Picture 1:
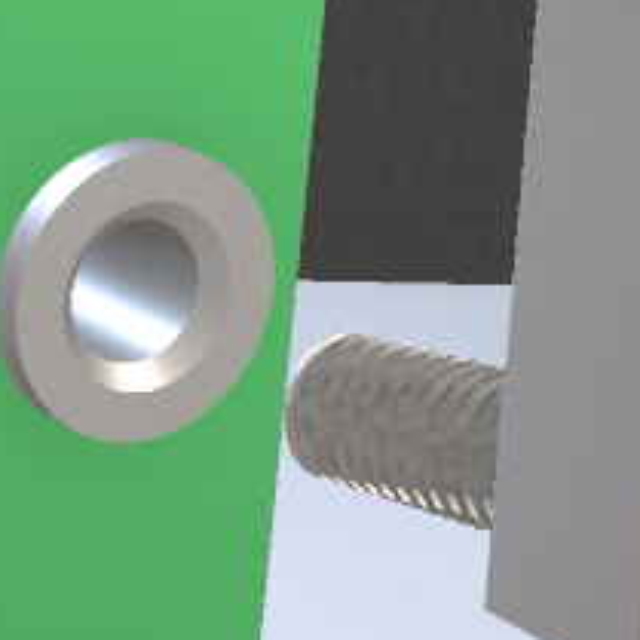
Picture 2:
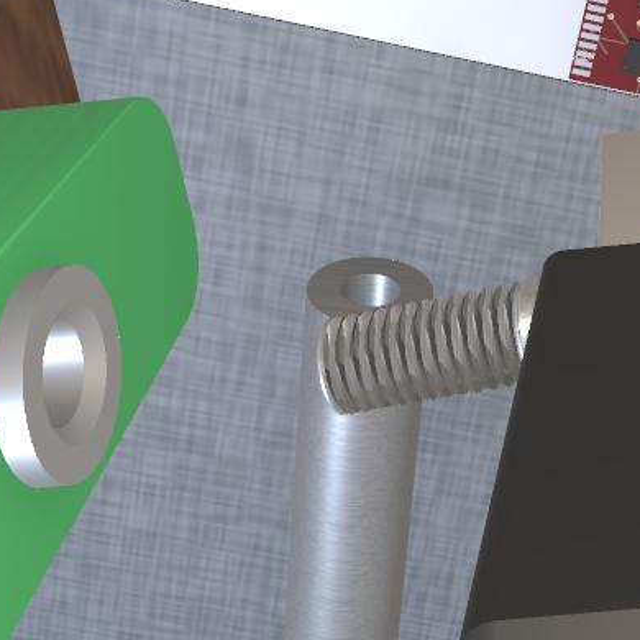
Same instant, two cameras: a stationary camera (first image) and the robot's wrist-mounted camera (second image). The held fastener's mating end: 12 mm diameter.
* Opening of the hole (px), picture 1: x=147, y=297
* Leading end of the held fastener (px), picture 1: x=336, y=404
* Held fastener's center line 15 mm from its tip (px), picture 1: x=477, y=444
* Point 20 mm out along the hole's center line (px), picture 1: x=279, y=362
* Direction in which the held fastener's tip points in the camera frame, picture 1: [-0.61, -0.23, 0.76]
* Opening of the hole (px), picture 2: x=76, y=372
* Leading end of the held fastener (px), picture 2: x=335, y=366
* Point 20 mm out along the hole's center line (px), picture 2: x=238, y=357
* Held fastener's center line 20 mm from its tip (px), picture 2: x=493, y=337
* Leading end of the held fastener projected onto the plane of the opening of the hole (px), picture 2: x=80, y=389
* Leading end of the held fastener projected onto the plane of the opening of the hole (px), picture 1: x=123, y=298
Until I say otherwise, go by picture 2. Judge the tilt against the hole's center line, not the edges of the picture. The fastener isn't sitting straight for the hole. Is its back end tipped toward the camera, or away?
Toward
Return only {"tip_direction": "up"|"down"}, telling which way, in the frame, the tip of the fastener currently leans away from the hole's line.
{"tip_direction": "down"}
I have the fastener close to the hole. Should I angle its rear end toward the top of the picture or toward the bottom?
Bottom
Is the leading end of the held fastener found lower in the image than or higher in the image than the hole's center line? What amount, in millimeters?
Lower, 2.1 mm
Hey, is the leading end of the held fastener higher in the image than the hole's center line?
No
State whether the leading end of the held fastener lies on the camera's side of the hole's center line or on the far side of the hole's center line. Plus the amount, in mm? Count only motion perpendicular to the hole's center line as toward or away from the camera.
Far side, 1.2 mm
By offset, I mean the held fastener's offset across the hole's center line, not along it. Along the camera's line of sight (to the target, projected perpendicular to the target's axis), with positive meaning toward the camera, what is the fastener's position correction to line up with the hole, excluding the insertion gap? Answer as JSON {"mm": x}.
{"mm": 1.2}
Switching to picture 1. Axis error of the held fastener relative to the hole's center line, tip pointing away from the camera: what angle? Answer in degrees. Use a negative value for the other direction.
-5.7
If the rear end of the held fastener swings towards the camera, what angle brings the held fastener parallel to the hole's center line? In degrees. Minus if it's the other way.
5.7
